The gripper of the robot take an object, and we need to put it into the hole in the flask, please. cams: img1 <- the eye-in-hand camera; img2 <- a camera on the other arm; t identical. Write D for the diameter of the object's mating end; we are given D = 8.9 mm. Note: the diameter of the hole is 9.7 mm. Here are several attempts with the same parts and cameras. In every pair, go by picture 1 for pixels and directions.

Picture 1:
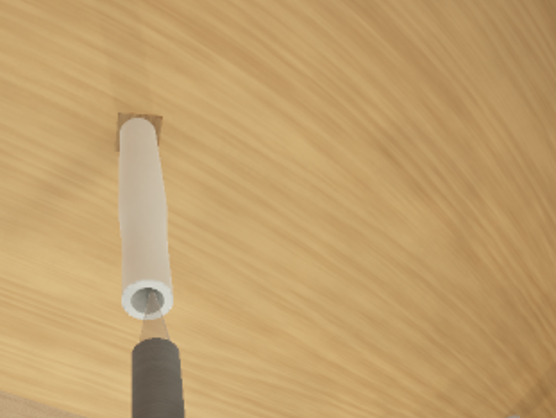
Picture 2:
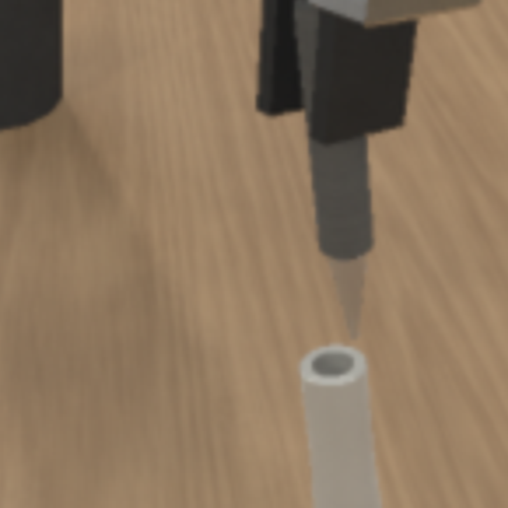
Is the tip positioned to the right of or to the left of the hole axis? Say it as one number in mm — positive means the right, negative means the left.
1
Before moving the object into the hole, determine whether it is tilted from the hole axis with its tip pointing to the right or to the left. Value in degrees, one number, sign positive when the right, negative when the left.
0
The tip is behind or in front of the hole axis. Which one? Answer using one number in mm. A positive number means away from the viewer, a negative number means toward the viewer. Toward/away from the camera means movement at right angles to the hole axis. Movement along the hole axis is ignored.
-6

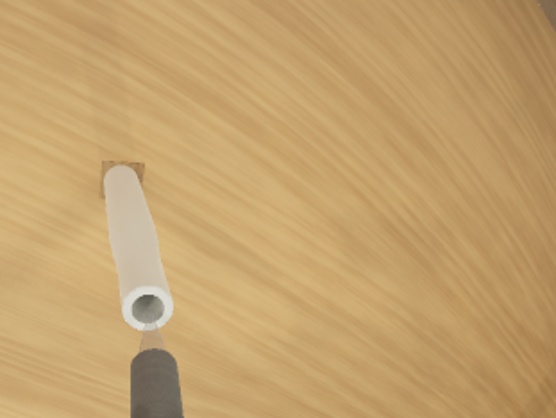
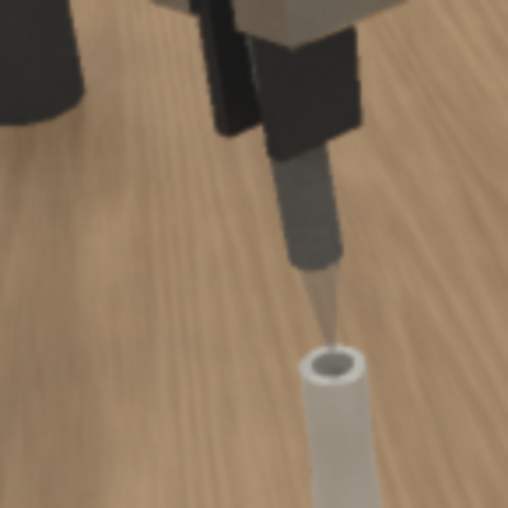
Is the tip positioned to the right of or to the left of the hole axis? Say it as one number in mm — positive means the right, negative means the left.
0
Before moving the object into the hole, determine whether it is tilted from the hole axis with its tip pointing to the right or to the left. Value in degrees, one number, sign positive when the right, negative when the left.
4
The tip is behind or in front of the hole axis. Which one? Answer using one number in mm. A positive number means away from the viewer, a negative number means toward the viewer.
0

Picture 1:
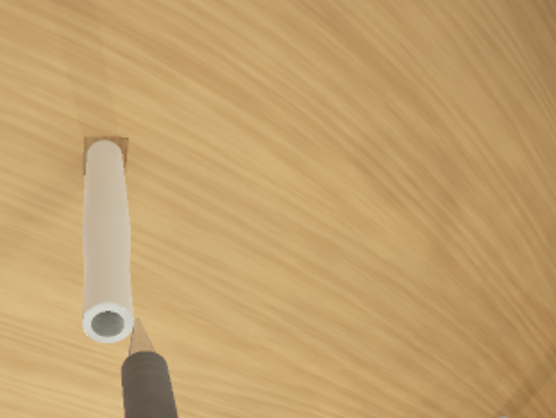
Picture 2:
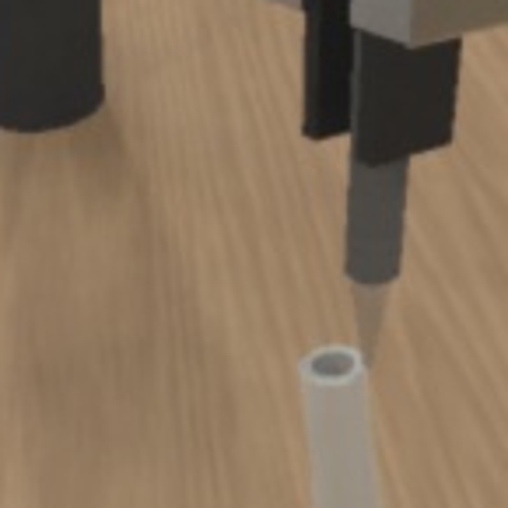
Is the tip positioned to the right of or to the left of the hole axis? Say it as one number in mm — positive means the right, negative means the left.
8
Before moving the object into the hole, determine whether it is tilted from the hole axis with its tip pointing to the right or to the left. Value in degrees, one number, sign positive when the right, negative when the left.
-2
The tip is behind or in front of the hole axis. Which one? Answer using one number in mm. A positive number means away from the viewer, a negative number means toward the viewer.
-2

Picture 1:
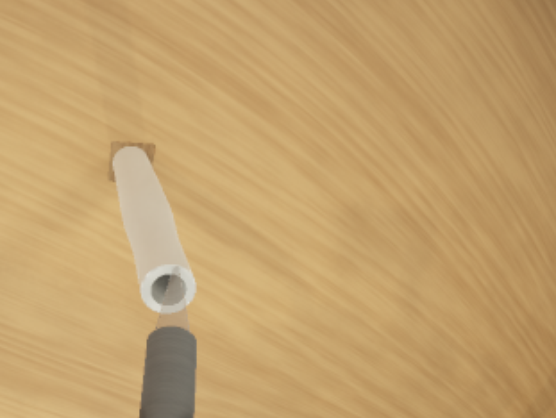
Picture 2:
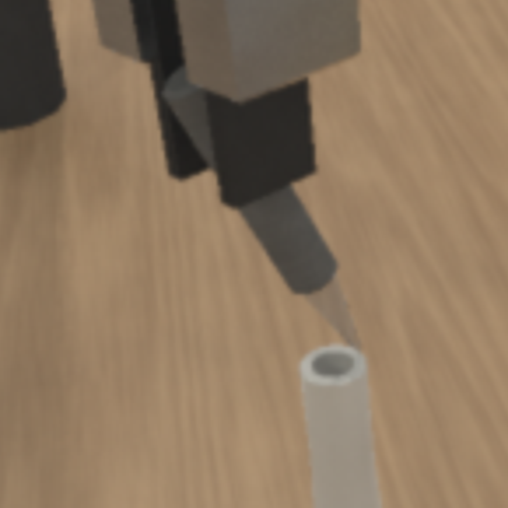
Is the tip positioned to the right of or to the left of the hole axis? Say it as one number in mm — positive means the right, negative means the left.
4
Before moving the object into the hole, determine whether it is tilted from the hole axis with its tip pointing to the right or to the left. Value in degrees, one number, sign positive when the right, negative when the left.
15
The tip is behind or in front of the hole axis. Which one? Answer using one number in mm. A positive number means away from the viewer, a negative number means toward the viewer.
-6
